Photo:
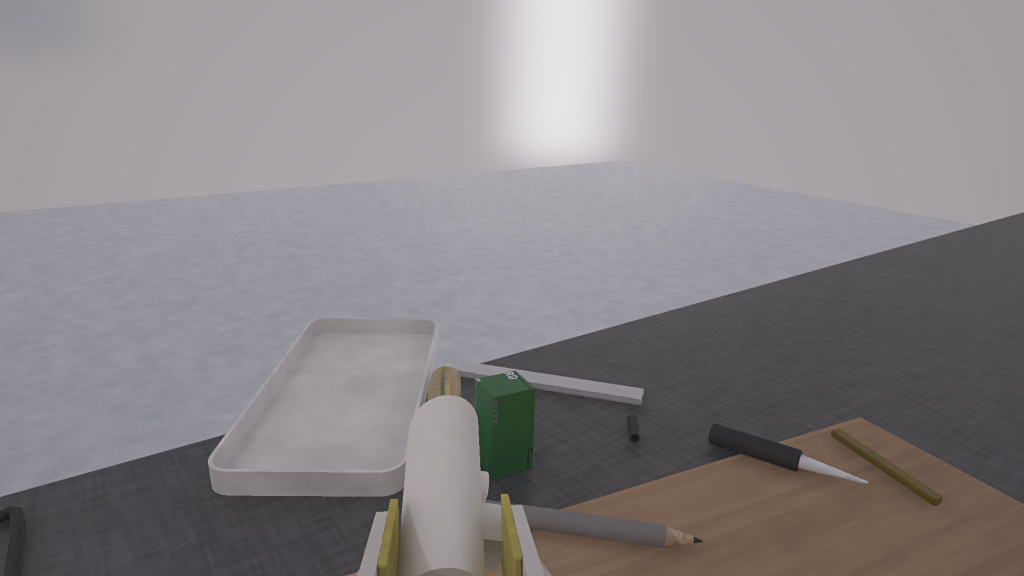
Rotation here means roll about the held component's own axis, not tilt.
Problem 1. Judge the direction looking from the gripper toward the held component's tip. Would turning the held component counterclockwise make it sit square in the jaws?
Yes
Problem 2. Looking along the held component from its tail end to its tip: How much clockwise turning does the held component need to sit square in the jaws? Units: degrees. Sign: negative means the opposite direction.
-14
